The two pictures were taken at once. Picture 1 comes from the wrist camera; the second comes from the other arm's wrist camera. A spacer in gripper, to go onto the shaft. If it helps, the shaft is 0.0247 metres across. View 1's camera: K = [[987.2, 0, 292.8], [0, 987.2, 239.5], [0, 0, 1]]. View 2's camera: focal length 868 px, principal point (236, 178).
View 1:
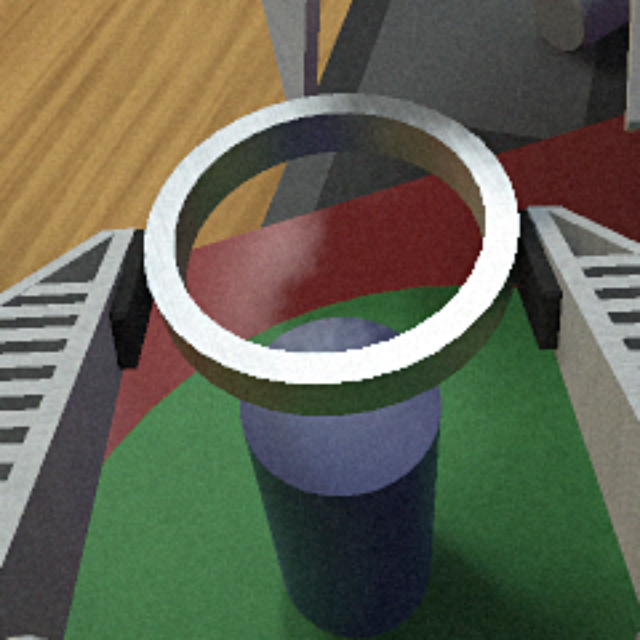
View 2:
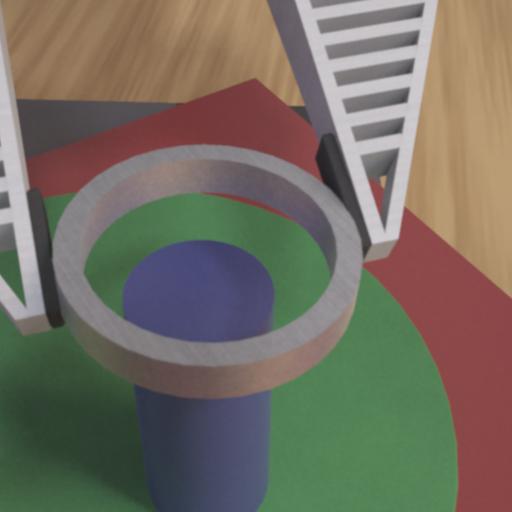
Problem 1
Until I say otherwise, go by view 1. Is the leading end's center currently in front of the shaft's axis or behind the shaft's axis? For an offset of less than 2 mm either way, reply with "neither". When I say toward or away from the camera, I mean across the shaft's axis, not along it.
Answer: Behind
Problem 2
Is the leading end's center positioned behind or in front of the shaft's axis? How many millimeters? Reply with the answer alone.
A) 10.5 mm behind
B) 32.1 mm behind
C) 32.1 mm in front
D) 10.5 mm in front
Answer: A
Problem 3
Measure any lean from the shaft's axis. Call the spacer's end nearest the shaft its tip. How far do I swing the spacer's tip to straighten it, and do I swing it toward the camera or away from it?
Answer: 2°, away from the camera
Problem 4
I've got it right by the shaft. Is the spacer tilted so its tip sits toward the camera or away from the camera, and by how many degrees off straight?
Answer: Tip toward the camera, 2°
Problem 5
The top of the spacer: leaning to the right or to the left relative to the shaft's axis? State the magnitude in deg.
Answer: 3° left
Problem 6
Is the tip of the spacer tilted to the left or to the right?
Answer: The tip is tilted to the right.
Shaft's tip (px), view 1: (339, 401)
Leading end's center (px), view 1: (333, 258)
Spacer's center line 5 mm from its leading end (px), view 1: (328, 231)
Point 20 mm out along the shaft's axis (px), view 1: (330, 309)
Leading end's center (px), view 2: (207, 274)
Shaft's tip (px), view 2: (198, 292)
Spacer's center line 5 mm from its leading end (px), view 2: (208, 249)
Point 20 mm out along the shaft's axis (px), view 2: (193, 200)
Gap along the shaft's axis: 15.1 mm
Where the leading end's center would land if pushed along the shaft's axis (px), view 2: (210, 343)
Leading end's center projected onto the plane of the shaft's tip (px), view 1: (339, 328)
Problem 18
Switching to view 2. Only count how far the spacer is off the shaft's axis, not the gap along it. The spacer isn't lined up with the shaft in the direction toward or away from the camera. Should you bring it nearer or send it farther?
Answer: Farther
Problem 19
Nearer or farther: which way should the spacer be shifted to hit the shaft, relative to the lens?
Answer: Farther
